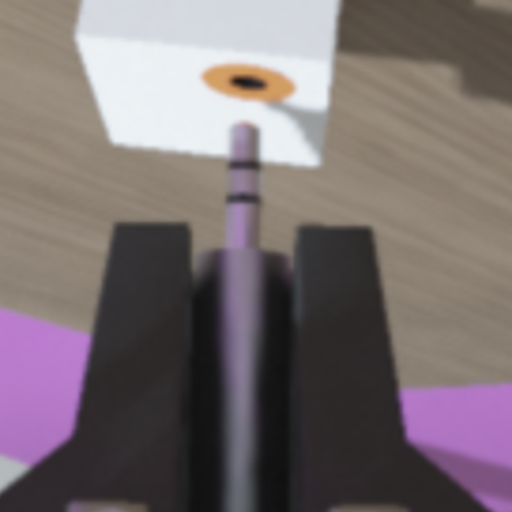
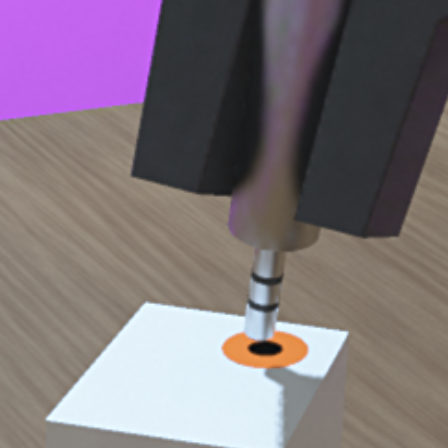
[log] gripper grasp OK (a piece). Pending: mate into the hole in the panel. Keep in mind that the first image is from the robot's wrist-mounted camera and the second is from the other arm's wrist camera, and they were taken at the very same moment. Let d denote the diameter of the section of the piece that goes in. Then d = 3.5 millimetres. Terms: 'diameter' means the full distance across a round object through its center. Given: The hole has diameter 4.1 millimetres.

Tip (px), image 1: (245, 124)
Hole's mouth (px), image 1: (248, 82)
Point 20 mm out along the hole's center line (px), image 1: (221, 271)
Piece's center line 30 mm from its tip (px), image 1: (240, 415)
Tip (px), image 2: (258, 335)
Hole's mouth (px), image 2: (265, 348)
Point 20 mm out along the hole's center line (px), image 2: (272, 188)
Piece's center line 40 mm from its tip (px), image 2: (305, 10)
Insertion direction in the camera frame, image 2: [-0.11, 0.93, 0.35]
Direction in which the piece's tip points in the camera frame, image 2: [-0.21, 0.88, 0.43]
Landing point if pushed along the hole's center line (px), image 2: (257, 361)
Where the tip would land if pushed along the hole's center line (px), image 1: (249, 95)
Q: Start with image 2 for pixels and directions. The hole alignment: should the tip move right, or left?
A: Right
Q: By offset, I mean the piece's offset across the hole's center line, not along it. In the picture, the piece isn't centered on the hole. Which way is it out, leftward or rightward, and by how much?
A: Leftward, 0.8 mm
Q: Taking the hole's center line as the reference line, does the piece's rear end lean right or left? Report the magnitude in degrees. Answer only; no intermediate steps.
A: Right, 5°
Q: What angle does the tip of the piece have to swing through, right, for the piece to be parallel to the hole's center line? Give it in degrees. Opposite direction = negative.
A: +5
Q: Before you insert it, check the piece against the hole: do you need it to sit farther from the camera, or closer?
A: Farther
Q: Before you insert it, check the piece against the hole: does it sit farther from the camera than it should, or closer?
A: Closer
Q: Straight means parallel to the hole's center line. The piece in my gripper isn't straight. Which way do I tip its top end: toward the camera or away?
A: Away from the camera.
